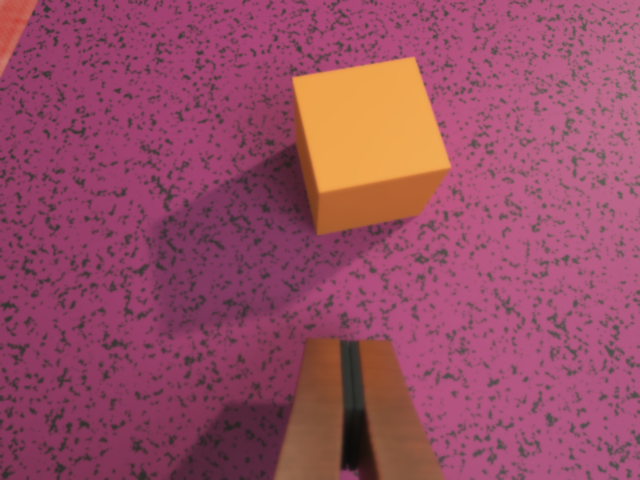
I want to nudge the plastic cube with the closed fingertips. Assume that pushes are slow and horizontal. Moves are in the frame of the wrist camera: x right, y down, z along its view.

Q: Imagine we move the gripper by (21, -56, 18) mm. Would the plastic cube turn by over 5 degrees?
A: Yes

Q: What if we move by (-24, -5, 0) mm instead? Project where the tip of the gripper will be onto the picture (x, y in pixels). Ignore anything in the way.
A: (246, 351)
